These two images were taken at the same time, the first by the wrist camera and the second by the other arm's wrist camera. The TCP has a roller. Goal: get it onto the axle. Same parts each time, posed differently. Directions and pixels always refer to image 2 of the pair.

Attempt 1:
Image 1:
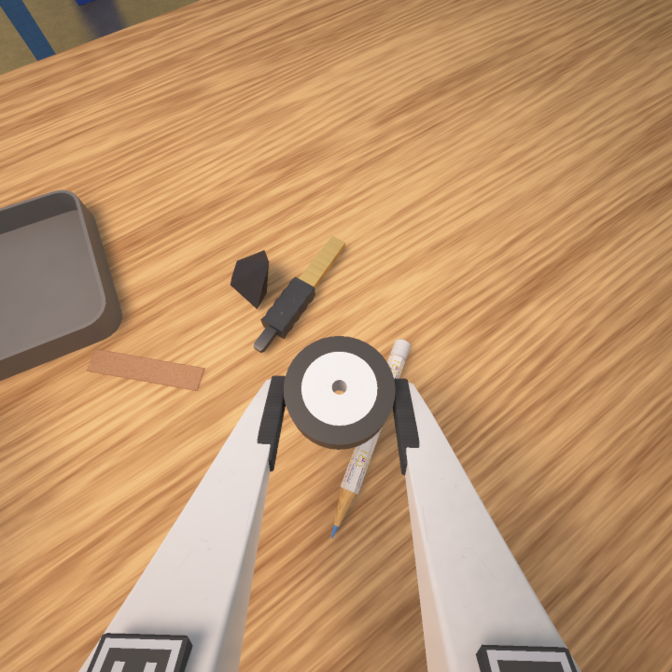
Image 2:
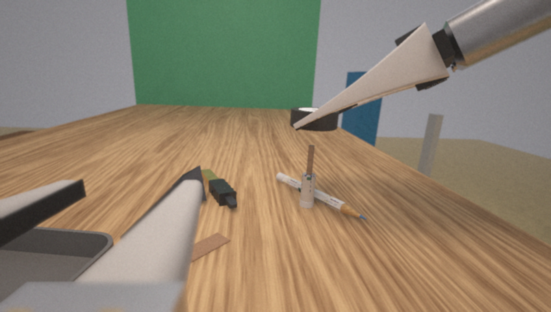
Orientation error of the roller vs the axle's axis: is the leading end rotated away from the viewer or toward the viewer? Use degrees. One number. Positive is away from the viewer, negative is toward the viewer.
0.0
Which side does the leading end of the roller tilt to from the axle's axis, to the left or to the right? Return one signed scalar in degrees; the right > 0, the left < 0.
0.0
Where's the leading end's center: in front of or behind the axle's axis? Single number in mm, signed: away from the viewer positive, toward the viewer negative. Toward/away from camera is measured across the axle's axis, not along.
0
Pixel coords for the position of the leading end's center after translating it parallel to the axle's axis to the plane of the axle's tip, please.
(311,145)

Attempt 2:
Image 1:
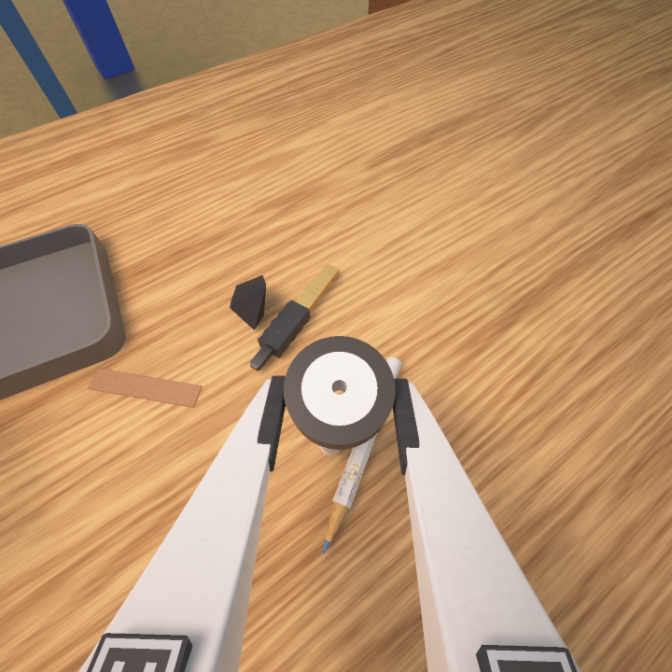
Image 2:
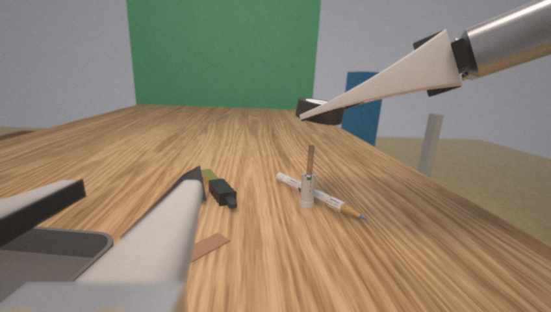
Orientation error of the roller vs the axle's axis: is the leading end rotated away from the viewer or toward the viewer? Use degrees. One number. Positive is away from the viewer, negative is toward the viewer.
+2.0
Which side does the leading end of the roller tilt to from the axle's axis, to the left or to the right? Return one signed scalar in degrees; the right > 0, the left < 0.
-6.6
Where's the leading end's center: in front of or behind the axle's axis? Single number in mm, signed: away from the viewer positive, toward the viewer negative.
+4
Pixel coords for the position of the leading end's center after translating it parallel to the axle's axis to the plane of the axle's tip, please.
(315,144)

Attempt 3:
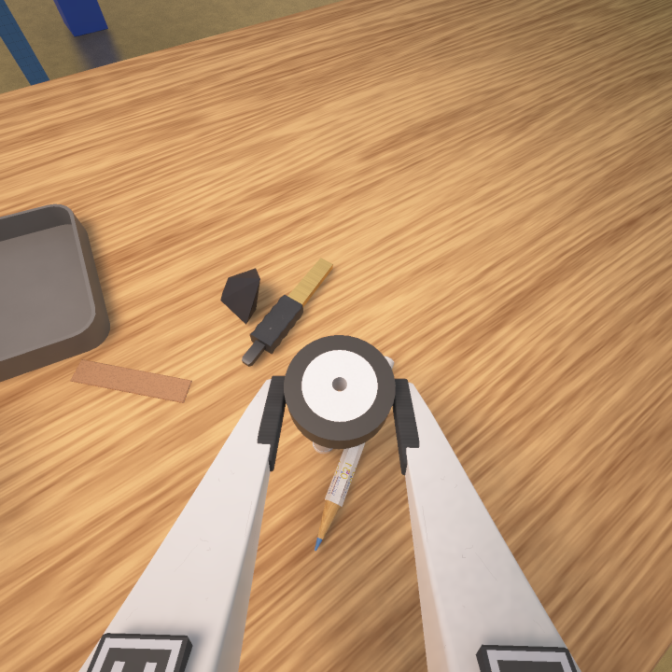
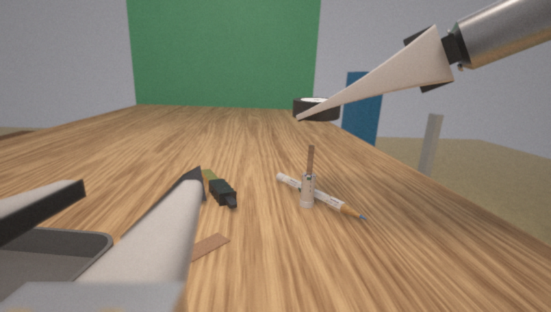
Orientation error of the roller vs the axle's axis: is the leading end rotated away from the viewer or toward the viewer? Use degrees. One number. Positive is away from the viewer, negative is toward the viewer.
+2.5
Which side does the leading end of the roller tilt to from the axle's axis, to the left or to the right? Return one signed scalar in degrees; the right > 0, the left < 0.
+1.3
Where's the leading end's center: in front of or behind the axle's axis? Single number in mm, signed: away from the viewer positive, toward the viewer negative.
+4
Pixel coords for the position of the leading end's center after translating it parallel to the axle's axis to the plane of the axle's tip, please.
(313,144)

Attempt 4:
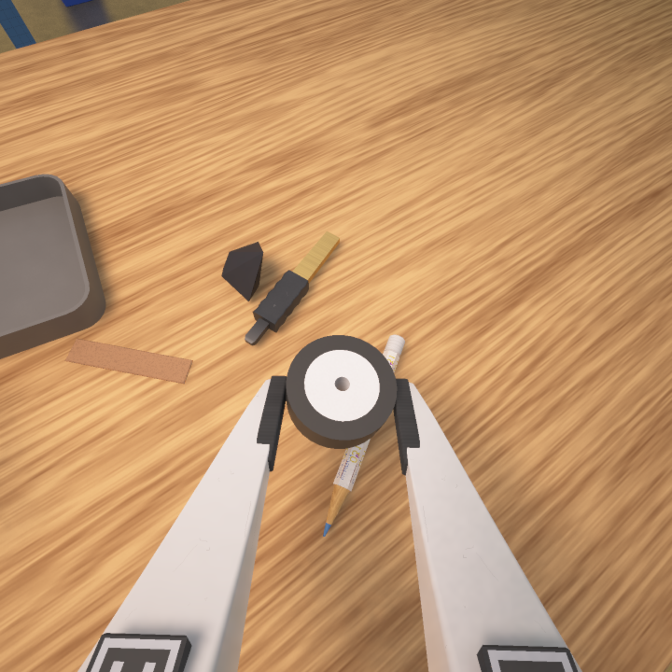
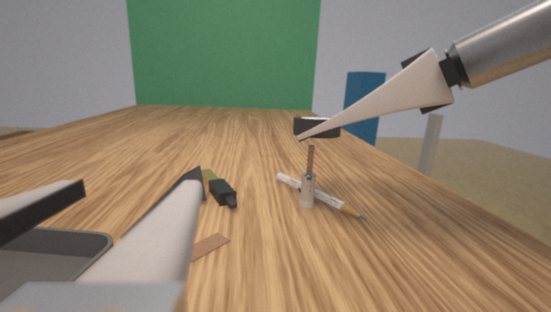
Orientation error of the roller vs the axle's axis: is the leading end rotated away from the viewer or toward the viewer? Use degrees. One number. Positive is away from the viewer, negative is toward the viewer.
-4.5
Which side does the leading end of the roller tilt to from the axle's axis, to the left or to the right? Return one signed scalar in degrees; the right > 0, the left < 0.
+1.9
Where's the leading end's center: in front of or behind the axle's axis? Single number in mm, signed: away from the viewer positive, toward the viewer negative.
-2
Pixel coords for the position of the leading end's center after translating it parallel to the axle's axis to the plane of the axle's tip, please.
(315,146)

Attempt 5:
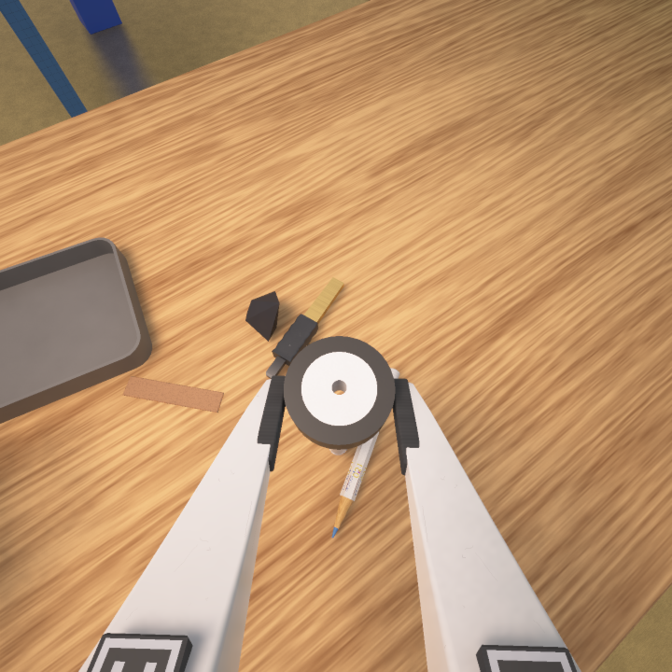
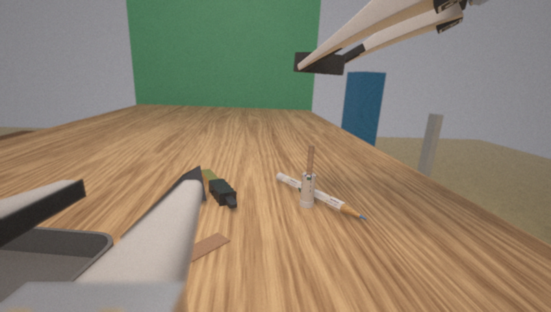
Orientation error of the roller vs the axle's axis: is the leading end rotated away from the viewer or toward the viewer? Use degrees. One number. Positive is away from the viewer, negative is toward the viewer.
+1.1
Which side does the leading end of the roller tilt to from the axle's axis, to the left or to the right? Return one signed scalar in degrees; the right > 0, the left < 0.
-1.7
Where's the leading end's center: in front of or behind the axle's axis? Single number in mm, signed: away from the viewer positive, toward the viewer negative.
0
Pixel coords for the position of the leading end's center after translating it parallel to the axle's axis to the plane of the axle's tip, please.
(311,145)
